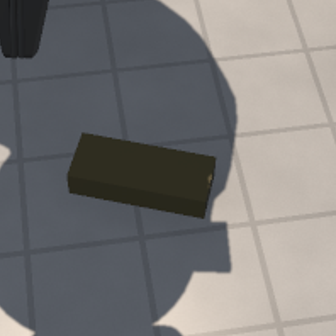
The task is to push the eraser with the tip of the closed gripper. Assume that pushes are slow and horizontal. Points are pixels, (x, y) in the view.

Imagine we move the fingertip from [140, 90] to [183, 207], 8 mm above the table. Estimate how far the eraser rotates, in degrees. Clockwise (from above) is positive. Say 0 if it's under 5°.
41
